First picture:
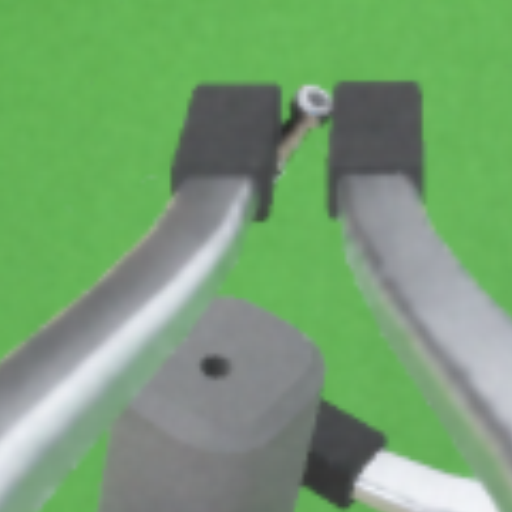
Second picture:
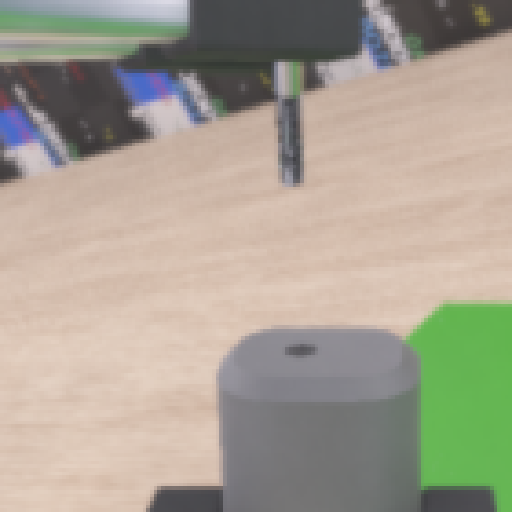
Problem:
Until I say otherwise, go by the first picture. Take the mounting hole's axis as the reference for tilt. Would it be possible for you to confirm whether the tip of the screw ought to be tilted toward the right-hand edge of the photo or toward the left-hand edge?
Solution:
It ought to be tilted toward the right-hand edge.
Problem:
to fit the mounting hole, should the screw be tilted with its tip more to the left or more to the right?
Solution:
right
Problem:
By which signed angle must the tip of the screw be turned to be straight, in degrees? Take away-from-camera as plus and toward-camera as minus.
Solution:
-8°
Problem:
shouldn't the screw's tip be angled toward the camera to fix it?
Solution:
yes
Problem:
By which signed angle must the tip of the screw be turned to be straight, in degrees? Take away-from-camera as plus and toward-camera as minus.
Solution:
-8°
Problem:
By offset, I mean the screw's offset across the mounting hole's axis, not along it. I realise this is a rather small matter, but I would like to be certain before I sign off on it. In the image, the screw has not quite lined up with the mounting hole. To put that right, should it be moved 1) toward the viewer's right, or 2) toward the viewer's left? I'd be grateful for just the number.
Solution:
1
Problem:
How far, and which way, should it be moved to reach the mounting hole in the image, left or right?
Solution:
1.5 mm right
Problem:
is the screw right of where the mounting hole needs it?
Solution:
no
